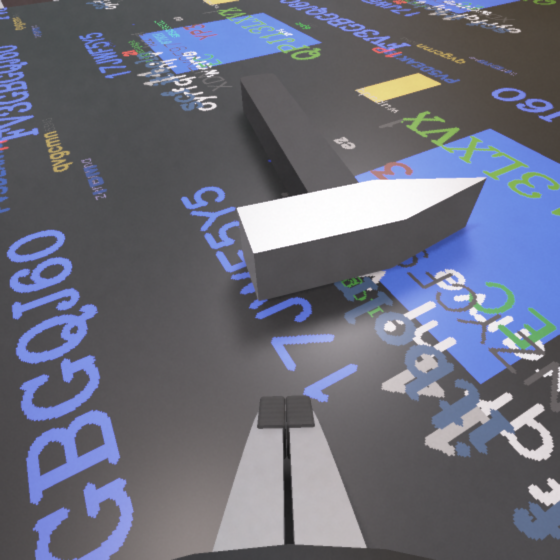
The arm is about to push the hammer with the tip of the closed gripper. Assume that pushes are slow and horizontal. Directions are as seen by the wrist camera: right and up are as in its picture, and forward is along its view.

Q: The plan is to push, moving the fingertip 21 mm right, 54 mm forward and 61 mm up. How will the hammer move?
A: It slides, and turns clockwise by about 15° (seen from above).

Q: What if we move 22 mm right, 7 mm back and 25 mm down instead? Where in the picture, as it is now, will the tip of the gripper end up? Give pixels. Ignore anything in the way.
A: (368, 512)

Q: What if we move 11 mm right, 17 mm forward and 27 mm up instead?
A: (317, 314)
